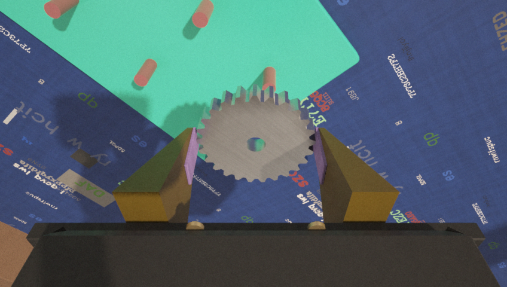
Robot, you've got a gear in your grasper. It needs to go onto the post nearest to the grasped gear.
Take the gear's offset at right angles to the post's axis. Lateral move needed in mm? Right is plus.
5.3 mm
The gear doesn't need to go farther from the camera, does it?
Yes, it does.
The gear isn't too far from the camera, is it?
No, it isn't.
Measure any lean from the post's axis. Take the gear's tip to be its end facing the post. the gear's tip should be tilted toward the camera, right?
no
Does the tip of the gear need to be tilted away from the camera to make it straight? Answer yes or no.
yes
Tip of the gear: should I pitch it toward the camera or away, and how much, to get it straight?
Away, 2°
